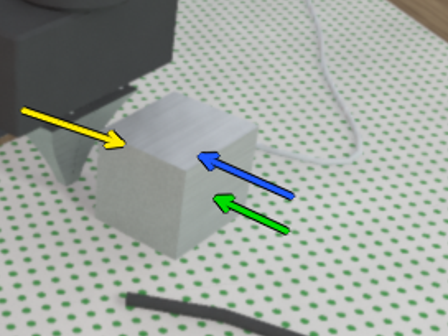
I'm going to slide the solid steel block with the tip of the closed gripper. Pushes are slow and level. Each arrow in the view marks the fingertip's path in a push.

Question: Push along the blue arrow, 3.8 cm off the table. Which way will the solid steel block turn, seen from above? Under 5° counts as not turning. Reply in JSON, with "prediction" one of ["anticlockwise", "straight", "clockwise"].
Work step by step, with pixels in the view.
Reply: The push goes from [291, 196] to [201, 156].
In the view, it goes mostly left.
The center of mass is at [174, 172]. Projected to the push's height, it's at [177, 146].
The push's line passes through the center of mass.
Pushing left, through the center of mass, slides it with almost no turn.
Answer: {"prediction": "straight"}
